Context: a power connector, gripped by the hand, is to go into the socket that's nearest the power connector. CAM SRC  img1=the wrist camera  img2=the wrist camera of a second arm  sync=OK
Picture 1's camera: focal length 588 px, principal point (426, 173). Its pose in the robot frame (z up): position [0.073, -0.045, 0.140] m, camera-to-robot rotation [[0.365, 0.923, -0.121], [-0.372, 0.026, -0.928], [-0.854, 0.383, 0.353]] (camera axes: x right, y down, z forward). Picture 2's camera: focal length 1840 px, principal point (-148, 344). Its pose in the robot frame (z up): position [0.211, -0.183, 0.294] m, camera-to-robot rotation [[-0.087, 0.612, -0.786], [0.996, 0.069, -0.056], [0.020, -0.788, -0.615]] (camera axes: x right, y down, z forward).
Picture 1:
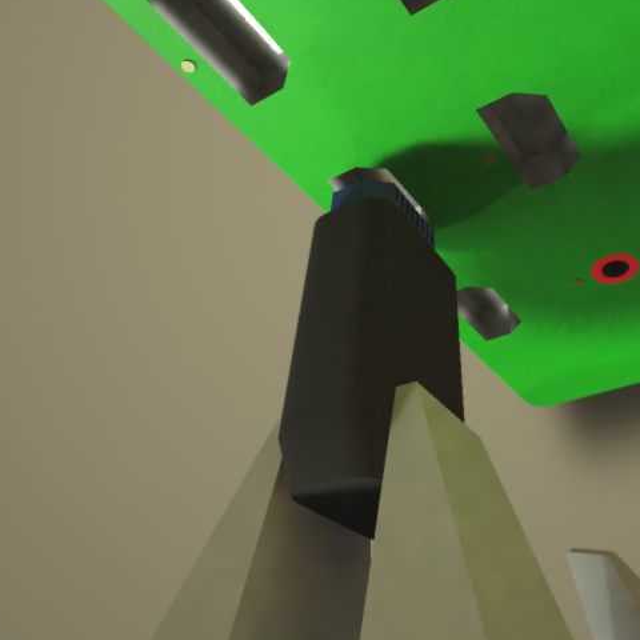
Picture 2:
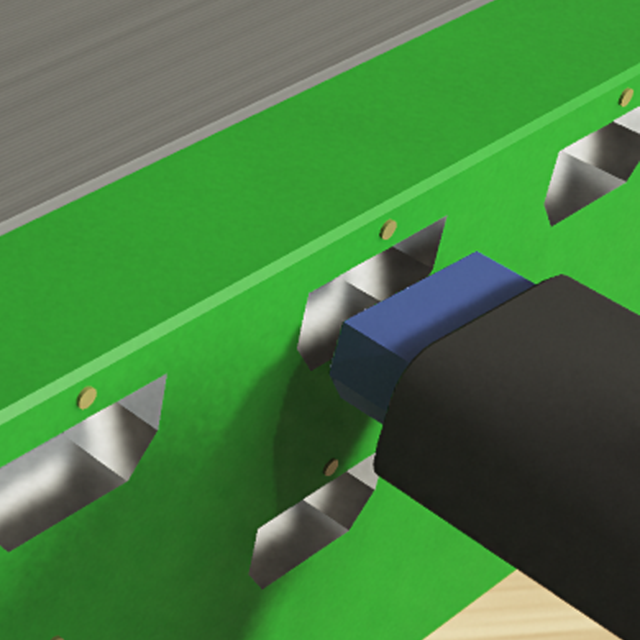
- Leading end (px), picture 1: (390, 217)
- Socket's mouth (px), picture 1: (384, 205)
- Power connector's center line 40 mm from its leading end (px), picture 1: (380, 443)
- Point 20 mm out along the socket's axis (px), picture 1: (378, 295)
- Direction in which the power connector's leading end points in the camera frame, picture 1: [-0.01, -0.68, 0.73]
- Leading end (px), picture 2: (397, 327)
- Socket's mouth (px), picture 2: (369, 298)
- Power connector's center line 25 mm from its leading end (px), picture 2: (624, 466)
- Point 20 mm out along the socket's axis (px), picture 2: (546, 401)
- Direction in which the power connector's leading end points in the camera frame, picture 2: [-0.63, -0.50, 0.60]
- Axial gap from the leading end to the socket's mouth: 4 mm
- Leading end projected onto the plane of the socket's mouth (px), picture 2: (366, 309)
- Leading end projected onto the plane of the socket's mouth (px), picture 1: (391, 202)
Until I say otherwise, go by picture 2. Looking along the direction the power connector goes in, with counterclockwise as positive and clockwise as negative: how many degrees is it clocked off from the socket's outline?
-2°
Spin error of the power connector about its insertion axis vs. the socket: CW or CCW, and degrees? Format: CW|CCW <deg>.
CW 2
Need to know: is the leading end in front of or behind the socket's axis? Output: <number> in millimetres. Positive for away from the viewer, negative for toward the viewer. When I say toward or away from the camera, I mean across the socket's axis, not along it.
+1
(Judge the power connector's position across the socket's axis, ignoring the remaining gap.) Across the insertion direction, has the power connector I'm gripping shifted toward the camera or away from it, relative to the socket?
It has shifted away from the camera.
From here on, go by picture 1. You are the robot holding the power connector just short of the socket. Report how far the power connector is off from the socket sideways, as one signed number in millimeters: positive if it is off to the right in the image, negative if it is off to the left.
+1 mm
